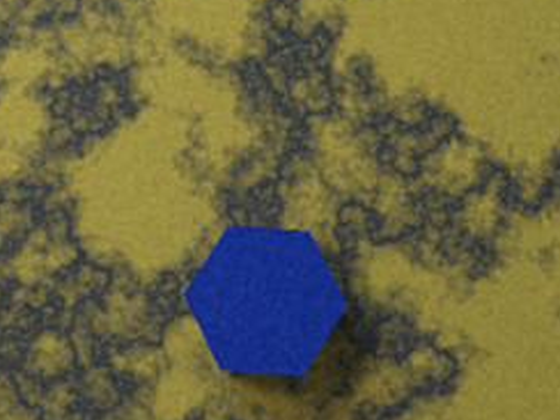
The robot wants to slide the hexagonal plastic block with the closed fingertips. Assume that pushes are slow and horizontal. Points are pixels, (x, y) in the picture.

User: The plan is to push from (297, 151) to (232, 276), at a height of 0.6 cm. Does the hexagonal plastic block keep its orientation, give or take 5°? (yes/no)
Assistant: no
